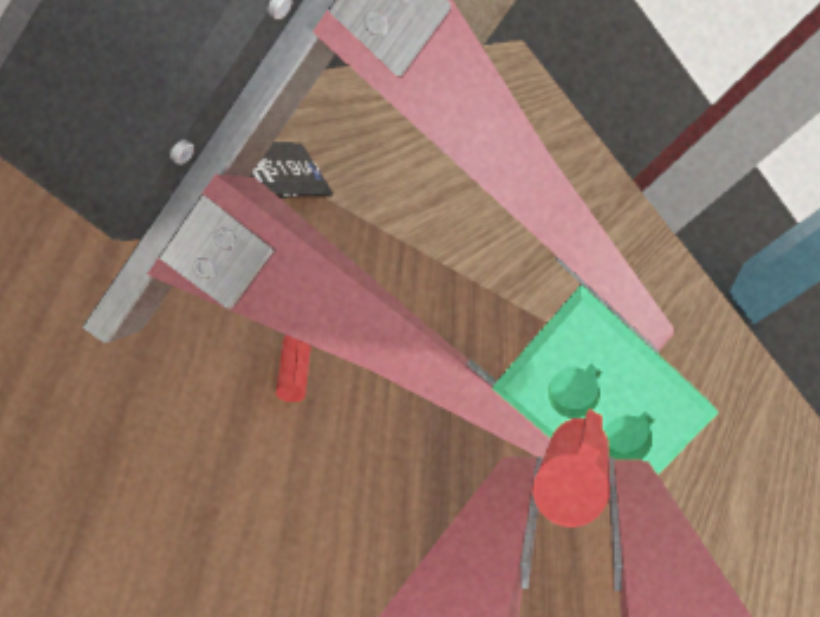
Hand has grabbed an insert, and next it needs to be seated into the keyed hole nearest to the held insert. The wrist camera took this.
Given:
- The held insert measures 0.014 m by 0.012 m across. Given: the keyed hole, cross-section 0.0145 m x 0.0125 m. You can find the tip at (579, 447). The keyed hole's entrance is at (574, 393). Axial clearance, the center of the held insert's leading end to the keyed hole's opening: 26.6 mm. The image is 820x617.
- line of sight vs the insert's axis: 14 degrees
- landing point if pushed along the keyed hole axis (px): (580, 416)
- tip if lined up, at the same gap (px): (571, 419)

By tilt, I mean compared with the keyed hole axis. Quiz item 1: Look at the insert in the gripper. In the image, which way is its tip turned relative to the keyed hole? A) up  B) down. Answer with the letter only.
B

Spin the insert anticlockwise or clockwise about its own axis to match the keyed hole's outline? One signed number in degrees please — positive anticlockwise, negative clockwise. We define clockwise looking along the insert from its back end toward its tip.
-17

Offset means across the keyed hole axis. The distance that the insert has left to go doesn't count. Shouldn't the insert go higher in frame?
Yes

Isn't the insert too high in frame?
No

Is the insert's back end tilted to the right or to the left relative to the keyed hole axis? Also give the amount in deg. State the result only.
left, 2 degrees
